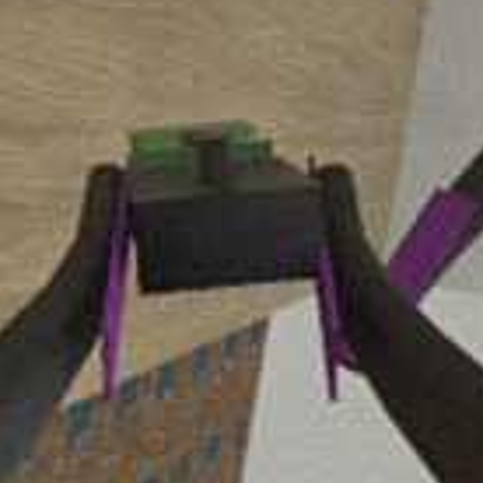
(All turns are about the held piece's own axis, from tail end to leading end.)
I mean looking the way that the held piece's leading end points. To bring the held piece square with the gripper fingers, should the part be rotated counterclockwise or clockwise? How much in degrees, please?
5 deg clockwise

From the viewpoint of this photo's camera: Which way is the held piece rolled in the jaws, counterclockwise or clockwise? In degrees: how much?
5 deg counterclockwise
